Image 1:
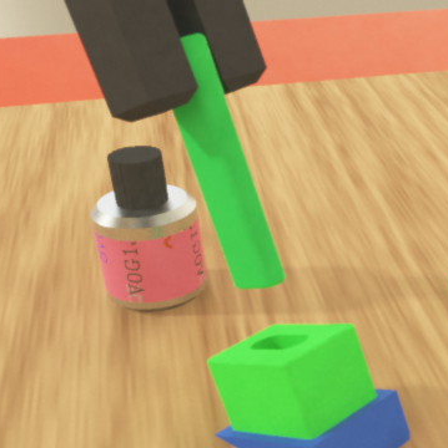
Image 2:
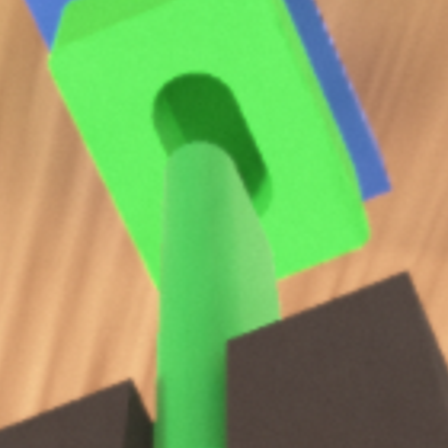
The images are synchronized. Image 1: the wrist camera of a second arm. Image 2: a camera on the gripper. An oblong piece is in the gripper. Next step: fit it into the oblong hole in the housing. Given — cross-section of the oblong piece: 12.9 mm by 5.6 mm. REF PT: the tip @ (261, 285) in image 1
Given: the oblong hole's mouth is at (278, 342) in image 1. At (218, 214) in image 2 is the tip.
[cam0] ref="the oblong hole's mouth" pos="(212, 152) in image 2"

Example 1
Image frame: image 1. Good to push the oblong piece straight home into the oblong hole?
Yes. It's lined up and straight, so guide it straight in.
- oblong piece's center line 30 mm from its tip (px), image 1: (208, 133)
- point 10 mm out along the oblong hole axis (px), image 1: (262, 295)
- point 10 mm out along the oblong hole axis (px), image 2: (214, 196)
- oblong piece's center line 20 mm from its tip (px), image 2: (224, 328)
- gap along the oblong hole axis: 12 mm
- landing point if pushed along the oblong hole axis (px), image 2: (216, 159)
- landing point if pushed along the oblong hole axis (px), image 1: (281, 342)
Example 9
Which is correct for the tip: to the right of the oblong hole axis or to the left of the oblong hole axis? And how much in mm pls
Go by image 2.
0 mm
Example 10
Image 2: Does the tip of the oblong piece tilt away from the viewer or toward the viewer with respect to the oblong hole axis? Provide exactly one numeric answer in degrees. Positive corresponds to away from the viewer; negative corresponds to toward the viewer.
0
